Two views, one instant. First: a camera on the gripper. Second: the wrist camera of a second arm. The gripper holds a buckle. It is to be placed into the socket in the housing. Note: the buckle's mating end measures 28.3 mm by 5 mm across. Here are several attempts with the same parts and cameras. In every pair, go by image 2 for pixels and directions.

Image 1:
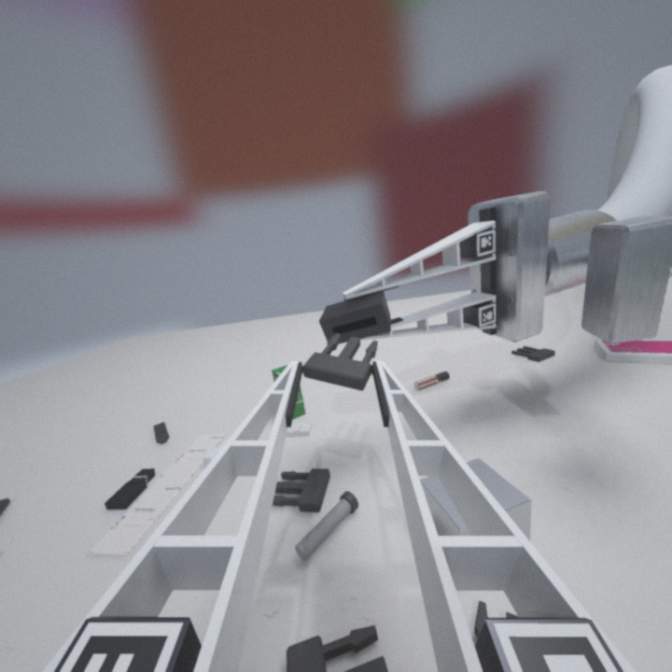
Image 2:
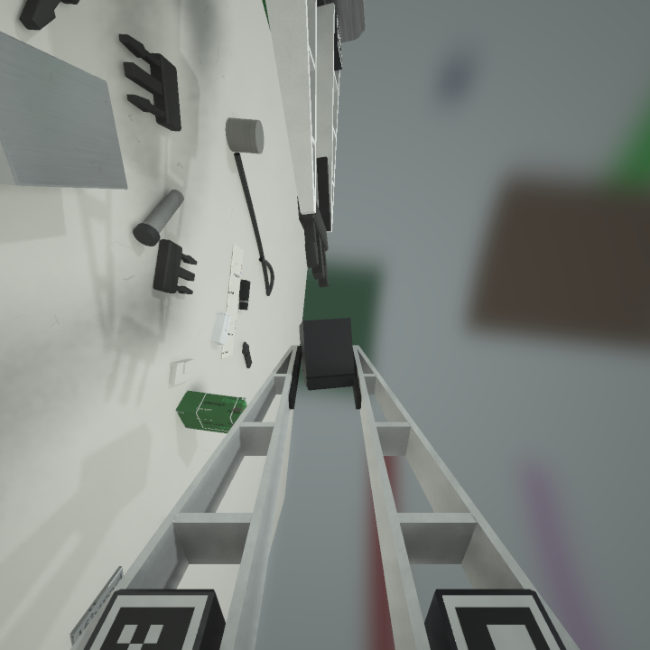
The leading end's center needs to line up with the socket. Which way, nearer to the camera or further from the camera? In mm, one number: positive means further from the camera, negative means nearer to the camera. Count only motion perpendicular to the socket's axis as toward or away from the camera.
3.5
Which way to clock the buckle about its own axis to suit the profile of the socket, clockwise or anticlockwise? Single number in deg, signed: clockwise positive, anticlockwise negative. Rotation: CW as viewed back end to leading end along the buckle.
-19
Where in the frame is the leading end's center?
(318, 276)
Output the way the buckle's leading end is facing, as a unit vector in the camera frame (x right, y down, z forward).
[0.09, 0.95, -0.29]

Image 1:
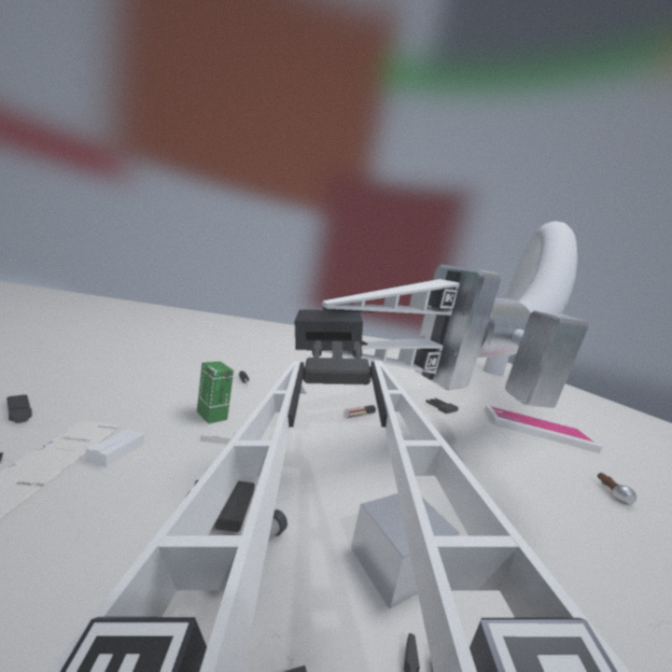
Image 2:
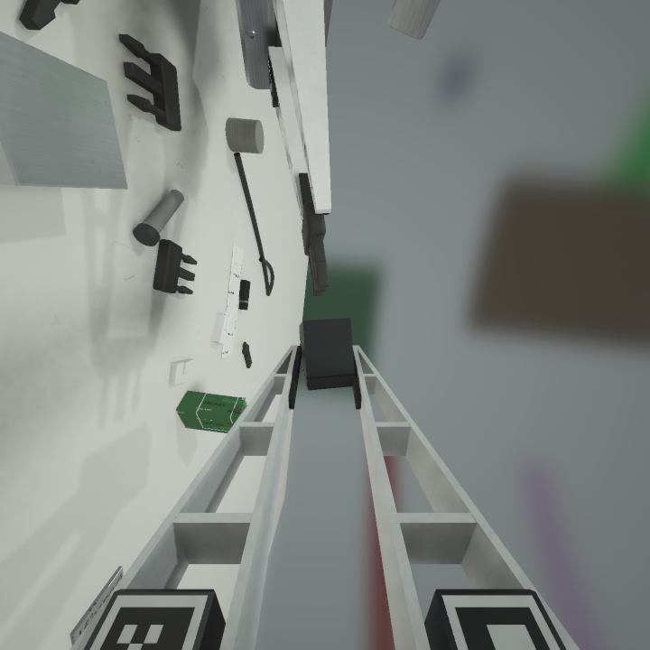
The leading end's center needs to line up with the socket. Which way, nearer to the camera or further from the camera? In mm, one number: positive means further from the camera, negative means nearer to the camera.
5.2
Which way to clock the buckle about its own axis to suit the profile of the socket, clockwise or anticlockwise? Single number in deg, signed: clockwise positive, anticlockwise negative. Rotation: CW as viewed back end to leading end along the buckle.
0
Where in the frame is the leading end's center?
(320, 291)
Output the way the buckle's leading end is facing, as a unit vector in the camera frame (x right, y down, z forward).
[0.14, 0.99, -0.05]
